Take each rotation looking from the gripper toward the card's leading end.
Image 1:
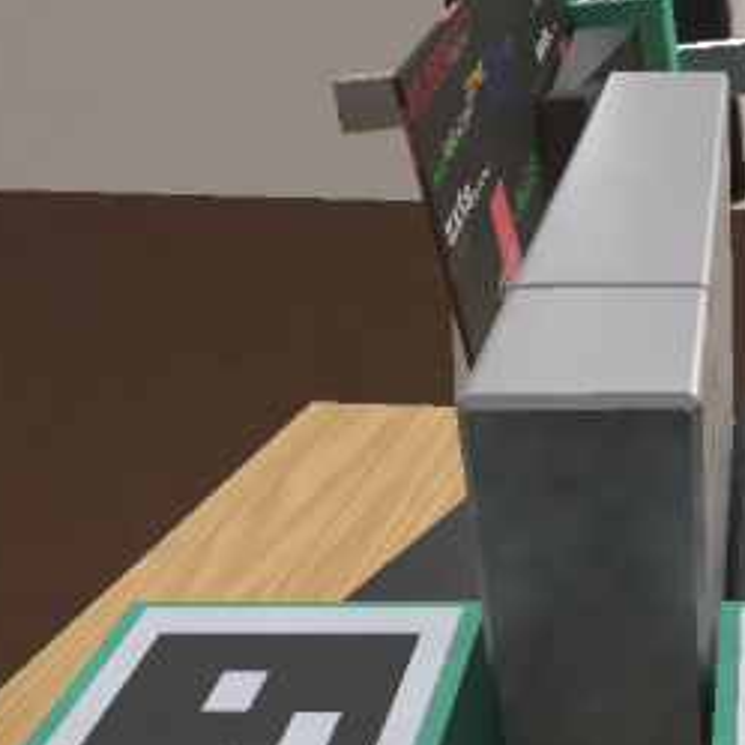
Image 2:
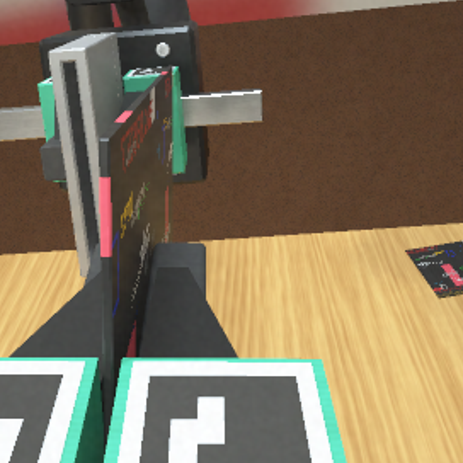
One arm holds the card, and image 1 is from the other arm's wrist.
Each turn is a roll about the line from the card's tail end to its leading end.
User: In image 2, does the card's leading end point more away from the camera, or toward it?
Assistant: Away
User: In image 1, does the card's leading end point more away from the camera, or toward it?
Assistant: Toward
